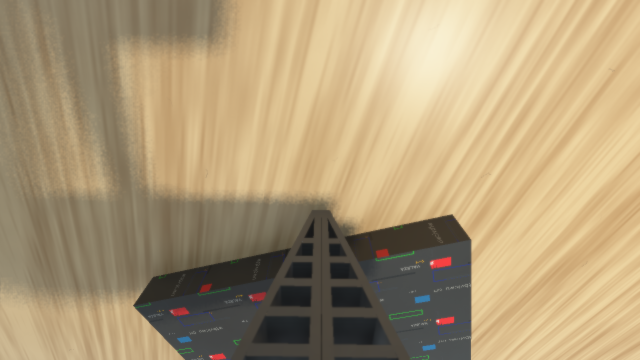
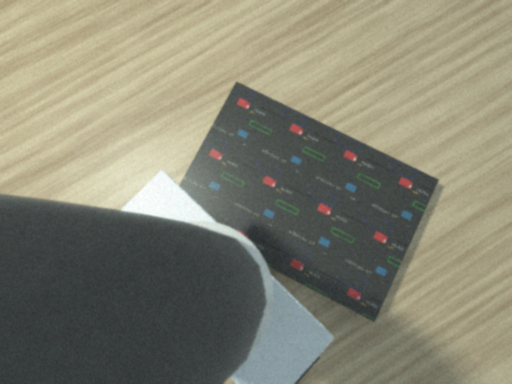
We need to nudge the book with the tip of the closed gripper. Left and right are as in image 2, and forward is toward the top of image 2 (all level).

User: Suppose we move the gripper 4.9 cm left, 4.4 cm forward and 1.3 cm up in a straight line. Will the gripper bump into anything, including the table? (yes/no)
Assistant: yes
